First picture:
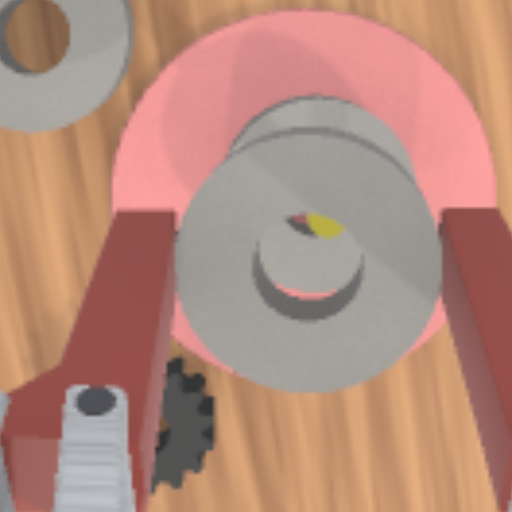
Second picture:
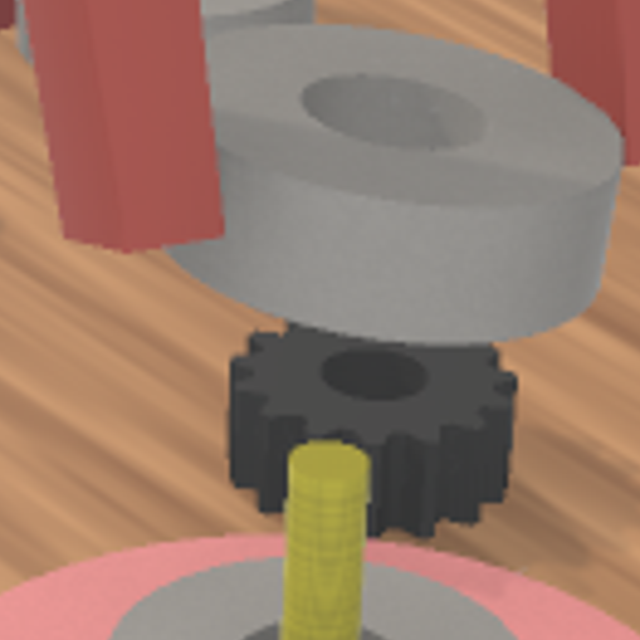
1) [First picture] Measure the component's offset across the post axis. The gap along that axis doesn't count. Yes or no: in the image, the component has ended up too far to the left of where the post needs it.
Yes
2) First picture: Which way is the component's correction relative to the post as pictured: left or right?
Right
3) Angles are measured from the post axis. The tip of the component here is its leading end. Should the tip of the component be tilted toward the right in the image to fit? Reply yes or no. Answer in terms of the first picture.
no
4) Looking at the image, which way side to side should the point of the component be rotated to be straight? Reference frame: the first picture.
Left
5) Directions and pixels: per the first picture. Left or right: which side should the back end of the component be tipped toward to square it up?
Right
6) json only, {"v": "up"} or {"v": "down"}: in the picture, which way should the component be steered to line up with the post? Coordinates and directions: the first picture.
{"v": "up"}
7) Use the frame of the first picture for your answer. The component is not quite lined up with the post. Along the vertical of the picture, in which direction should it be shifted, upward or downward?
Upward
